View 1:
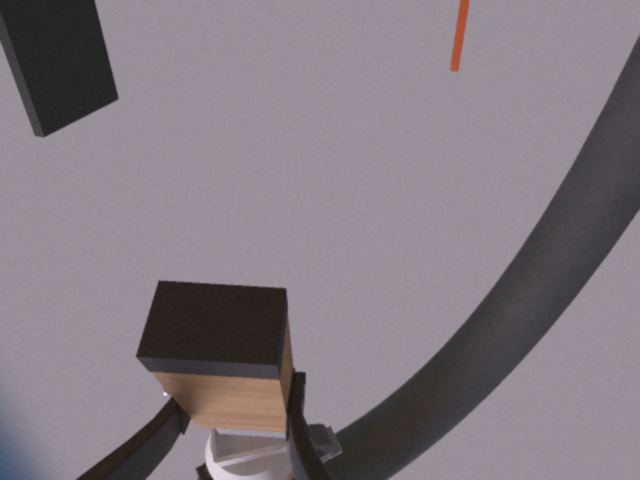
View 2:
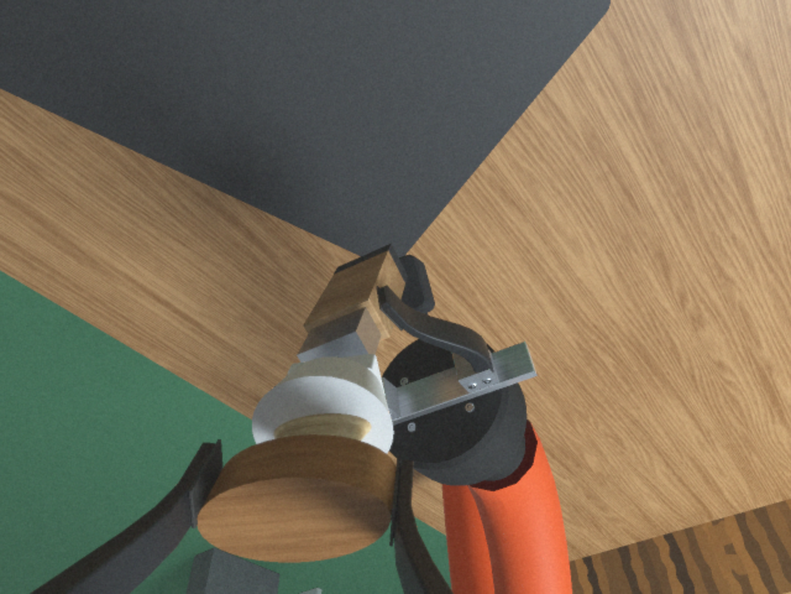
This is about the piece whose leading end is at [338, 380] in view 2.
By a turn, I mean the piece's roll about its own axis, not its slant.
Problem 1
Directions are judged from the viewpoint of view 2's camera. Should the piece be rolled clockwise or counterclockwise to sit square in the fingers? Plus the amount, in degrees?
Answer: Clockwise, 14°
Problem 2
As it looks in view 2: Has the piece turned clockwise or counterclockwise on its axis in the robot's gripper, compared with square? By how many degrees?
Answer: Counterclockwise, 14°
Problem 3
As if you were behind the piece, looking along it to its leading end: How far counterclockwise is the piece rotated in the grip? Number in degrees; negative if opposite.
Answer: 14
